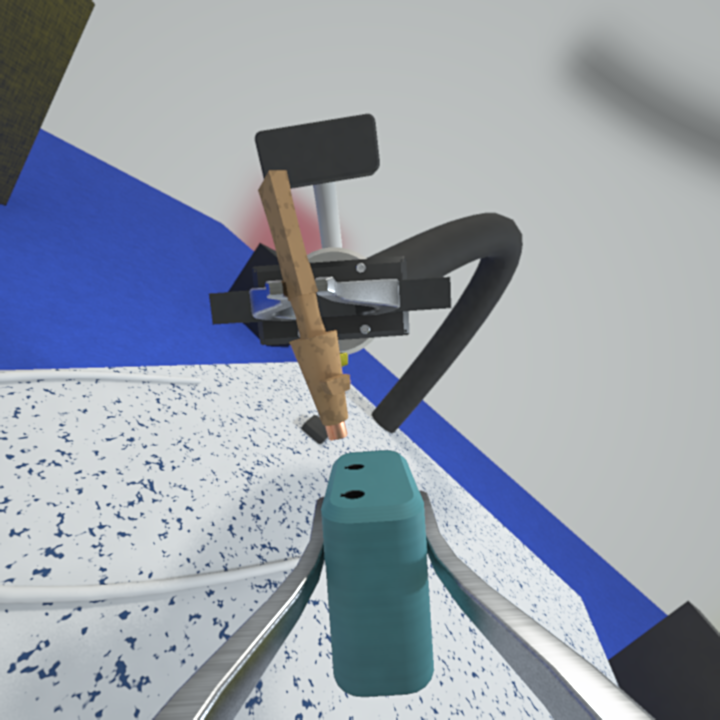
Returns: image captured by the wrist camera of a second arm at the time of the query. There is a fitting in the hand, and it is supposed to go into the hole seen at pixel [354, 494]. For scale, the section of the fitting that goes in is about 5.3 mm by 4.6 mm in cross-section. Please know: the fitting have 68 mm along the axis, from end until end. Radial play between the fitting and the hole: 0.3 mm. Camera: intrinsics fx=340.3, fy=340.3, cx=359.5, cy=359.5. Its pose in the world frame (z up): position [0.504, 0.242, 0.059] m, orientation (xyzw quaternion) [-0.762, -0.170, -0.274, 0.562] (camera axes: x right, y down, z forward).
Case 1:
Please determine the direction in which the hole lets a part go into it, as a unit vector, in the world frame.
[0.63, -0.28, -0.73]
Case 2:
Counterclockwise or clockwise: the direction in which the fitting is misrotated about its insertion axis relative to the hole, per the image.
counterclockwise
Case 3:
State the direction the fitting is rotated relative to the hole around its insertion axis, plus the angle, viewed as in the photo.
counterclockwise, 31°
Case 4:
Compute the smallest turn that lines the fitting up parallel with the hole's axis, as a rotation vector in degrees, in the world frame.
[-3, 10, -6]
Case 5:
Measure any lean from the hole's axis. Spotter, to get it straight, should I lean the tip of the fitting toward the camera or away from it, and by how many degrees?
Toward the camera, 6°
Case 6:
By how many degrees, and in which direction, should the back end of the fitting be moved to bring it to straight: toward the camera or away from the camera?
6°, away from the camera
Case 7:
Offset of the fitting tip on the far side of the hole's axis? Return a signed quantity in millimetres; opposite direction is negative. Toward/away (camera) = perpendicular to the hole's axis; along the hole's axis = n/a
7.3
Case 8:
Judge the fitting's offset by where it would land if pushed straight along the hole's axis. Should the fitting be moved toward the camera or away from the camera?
toward the camera
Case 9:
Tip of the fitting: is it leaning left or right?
Right.
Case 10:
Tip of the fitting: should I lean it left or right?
Left.
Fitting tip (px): (339, 436)
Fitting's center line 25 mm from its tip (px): (316, 348)
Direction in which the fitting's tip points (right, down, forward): [0.24, 0.96, 0.14]
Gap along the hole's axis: 13.2 mm
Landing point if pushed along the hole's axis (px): (343, 484)
